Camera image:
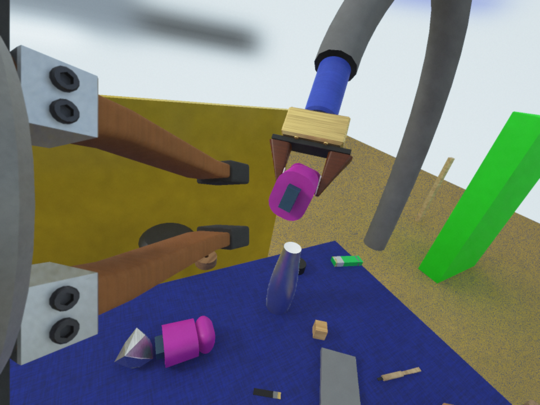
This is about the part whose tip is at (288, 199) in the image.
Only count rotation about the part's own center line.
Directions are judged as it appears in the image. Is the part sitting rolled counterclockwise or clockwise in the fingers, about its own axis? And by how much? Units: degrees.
13.3 deg clockwise
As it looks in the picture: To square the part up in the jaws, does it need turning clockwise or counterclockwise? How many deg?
13.3 deg counterclockwise
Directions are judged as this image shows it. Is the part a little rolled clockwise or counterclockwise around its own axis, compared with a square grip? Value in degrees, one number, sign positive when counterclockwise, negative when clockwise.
-13.3
